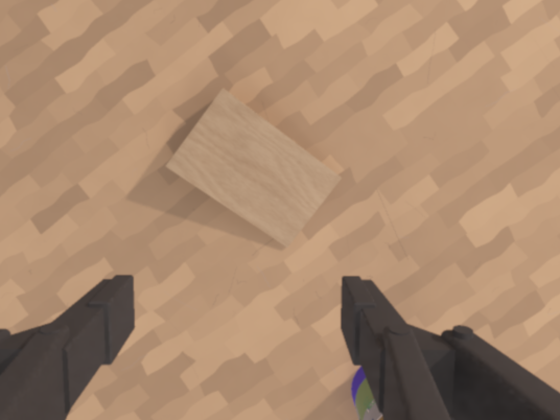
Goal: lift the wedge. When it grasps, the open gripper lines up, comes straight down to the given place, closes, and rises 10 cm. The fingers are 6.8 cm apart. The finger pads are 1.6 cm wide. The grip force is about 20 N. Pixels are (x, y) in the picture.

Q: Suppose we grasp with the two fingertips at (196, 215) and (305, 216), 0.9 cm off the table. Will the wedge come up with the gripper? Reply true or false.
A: false
